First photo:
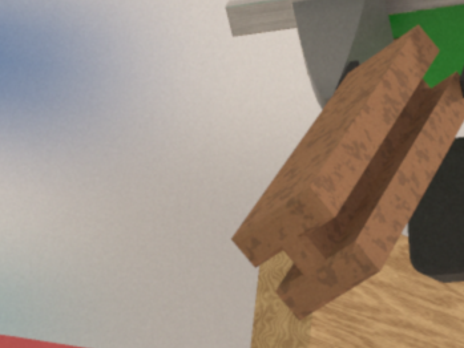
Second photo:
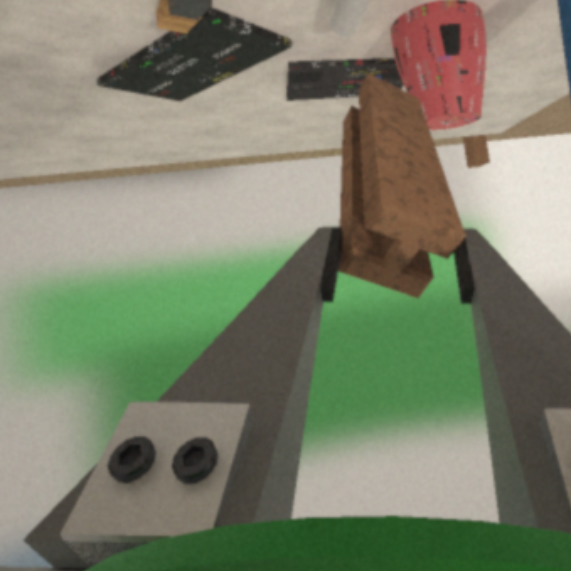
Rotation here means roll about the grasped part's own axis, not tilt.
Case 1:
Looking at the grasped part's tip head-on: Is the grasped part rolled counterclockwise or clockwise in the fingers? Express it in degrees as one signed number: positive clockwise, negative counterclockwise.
-28.2
